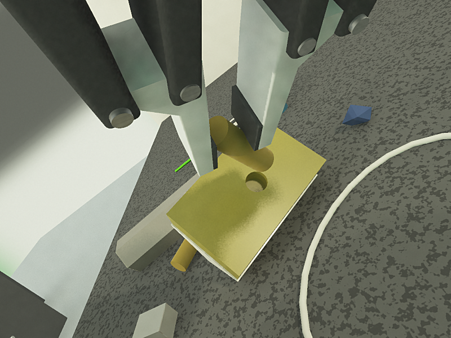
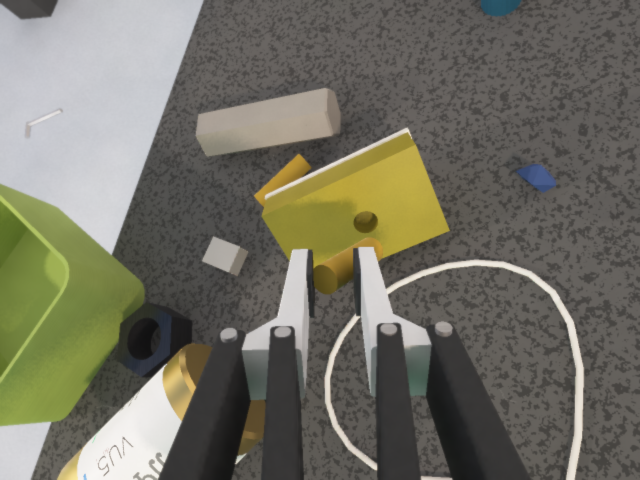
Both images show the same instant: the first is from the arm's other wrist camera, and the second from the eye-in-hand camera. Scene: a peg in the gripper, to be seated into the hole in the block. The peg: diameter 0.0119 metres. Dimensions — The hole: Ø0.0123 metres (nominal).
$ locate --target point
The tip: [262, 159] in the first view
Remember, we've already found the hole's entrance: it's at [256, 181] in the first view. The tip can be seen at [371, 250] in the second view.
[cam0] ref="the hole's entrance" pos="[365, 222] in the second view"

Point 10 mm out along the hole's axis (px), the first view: [258, 174]
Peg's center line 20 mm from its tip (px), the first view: [240, 146]
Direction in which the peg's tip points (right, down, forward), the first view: [0.55, 0.25, 0.79]
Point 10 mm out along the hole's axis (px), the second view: [367, 231]
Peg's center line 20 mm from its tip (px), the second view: [348, 264]
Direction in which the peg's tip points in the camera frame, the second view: [0.55, -0.29, 0.79]
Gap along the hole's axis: 2.75 cm
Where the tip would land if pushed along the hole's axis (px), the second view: [365, 222]
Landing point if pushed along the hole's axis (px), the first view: [256, 181]
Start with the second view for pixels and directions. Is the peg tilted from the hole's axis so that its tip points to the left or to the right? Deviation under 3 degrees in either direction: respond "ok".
Right
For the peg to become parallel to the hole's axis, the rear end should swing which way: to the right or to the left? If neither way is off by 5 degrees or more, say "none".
Right
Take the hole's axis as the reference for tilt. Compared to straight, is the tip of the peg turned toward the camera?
No
